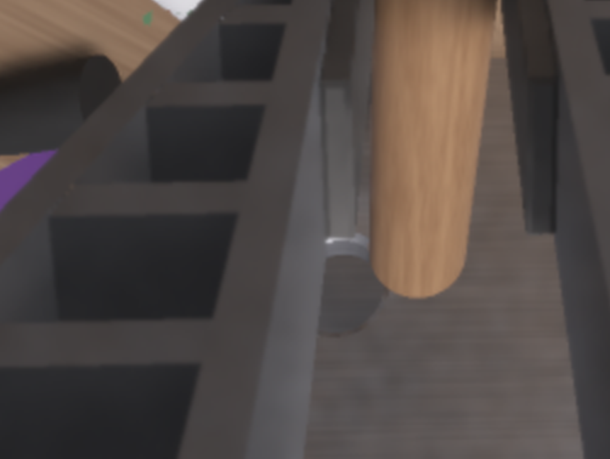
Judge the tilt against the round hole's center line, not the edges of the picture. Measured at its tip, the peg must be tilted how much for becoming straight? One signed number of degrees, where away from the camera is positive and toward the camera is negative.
+2°
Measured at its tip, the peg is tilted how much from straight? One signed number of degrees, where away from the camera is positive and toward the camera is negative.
-2°
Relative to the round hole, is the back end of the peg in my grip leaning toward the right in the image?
Yes
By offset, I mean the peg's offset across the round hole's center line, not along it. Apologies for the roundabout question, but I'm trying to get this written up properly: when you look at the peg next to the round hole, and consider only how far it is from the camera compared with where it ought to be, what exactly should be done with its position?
Move it farther from the camera
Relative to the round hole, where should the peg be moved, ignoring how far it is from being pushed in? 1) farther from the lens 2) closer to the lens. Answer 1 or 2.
1
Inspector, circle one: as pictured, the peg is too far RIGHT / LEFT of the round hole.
Right
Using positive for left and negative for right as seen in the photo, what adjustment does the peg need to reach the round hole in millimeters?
+12 mm
